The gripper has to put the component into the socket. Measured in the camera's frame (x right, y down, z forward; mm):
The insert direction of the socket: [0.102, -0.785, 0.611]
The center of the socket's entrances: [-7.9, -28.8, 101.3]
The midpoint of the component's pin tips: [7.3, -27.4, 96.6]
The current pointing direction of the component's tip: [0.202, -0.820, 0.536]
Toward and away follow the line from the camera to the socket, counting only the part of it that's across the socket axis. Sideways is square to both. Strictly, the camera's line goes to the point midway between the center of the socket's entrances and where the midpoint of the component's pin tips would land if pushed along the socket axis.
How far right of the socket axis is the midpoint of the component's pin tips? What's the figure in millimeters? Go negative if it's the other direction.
15.0

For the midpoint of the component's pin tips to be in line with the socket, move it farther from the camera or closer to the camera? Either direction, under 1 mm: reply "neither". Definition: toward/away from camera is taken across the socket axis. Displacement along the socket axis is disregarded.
farther

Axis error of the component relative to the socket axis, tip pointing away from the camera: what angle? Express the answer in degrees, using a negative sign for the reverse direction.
-5

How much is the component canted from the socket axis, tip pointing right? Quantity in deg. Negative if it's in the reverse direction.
5
